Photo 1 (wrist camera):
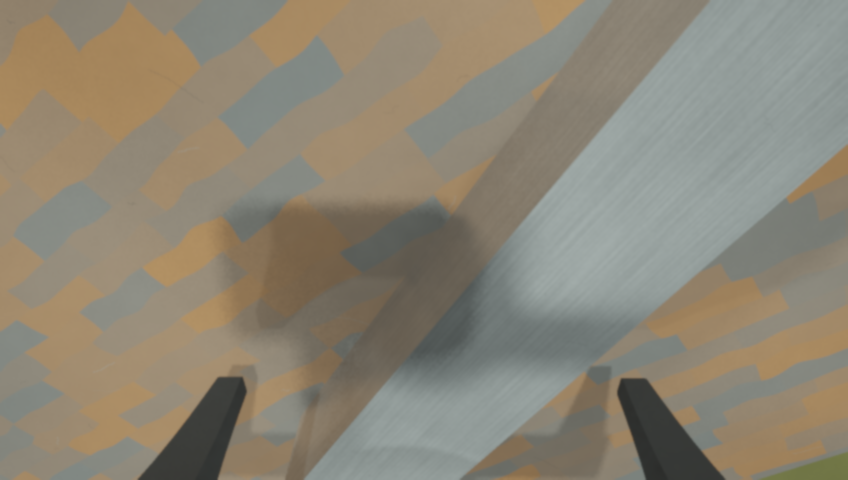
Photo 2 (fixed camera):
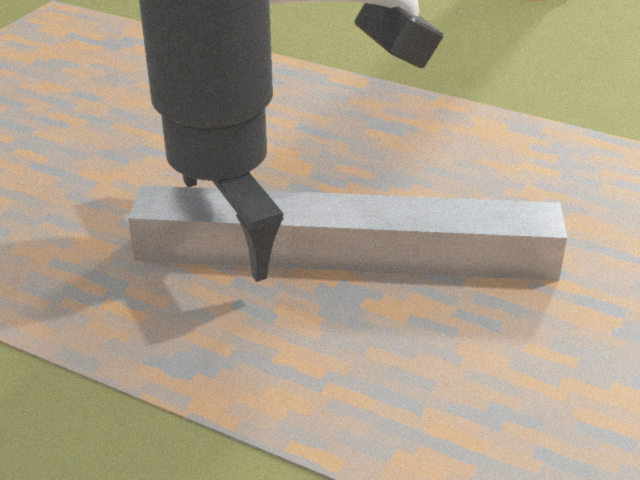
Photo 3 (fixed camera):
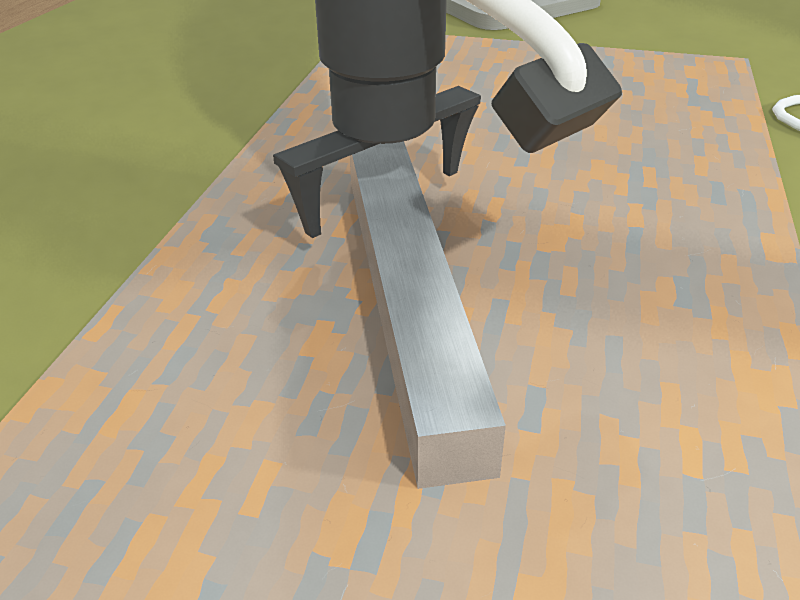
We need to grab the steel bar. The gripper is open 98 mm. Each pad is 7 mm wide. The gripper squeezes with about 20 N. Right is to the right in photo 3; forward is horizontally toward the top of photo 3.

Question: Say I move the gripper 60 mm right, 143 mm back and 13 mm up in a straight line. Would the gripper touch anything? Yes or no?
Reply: Yes
